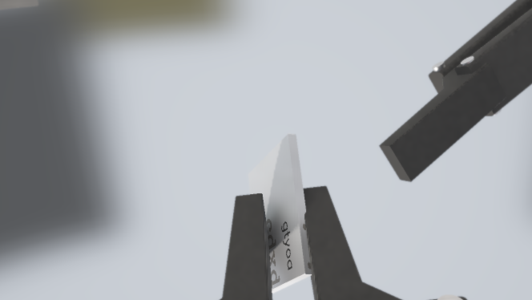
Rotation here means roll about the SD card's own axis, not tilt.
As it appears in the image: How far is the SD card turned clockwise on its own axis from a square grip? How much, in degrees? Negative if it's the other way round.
28
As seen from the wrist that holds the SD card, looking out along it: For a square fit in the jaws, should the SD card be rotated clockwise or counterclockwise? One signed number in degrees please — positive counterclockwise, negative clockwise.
28
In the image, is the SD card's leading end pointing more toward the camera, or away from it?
away
